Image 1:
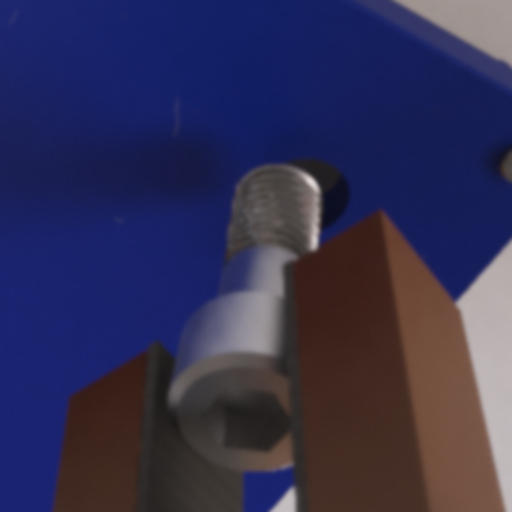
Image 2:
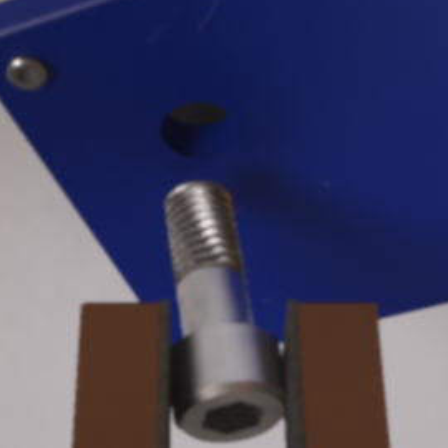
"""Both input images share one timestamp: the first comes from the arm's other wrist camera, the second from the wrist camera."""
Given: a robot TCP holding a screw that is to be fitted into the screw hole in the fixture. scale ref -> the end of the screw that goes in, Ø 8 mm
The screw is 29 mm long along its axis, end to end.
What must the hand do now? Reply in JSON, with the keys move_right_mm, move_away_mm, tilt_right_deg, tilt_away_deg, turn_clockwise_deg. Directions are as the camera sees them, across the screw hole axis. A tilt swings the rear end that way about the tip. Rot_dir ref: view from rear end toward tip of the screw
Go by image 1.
{"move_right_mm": 2.3, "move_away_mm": 4.7, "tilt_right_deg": 9, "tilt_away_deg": 1, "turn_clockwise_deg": 0}
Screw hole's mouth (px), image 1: [303, 197]
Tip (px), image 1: [278, 197]
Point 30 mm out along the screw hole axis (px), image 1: [337, 412]
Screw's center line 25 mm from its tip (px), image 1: [252, 383]
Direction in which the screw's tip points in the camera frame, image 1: [0.09, -0.60, 0.79]
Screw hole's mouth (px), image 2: [198, 130]
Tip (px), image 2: [197, 200]
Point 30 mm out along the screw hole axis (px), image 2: [198, 335]
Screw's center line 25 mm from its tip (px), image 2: [227, 384]
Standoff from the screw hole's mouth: 6 mm
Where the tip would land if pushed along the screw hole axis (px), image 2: [197, 163]
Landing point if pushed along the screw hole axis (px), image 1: [273, 160]

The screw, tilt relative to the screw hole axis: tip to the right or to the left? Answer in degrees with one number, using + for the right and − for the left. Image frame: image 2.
-7

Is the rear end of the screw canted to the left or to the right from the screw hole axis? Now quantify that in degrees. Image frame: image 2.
Right, 7 degrees

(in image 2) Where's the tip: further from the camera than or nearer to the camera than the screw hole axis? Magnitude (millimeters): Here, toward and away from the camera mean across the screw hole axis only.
Further, 5 mm

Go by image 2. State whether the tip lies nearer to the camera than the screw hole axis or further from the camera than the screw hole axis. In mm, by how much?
Further, 5 mm
